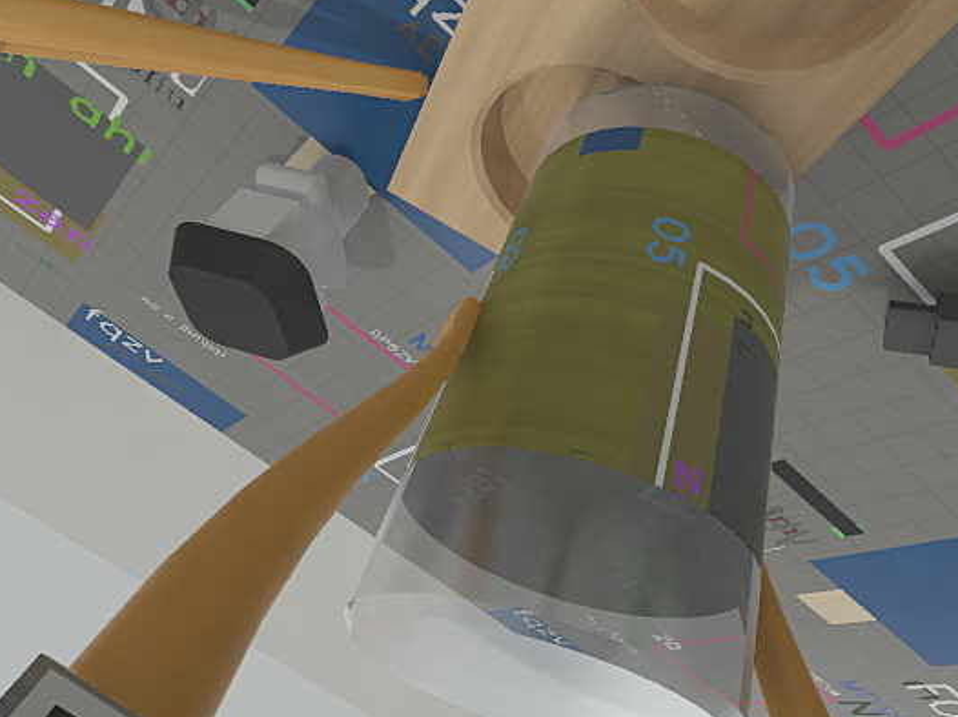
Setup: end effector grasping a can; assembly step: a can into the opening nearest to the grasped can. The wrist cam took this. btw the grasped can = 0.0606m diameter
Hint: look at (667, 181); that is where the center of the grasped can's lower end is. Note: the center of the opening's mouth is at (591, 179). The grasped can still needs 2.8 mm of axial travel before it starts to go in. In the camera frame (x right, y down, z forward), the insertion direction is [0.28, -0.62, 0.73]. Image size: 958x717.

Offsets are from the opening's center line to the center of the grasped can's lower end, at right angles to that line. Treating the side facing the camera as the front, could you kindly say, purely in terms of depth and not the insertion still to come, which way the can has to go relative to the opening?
Toward the back

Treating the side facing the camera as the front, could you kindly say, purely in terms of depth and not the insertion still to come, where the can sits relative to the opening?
In front of it

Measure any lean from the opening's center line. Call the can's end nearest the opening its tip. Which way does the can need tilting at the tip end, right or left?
Right

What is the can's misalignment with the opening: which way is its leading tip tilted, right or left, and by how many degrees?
Left, 4 degrees

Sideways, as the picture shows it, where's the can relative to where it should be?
Too far right

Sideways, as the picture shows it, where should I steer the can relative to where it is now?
Further left

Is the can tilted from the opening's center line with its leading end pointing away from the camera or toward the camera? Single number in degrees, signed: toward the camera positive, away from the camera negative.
3

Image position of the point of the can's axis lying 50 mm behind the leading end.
(623, 350)

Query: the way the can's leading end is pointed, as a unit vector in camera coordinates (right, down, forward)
[0.23, -0.69, 0.69]

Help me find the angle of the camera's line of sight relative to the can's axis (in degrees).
44°

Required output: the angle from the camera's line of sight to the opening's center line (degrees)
42°

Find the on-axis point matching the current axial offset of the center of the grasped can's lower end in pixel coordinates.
(588, 186)

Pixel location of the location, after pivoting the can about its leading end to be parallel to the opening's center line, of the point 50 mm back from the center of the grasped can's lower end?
(610, 336)

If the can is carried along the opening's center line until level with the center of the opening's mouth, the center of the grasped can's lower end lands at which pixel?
(669, 175)
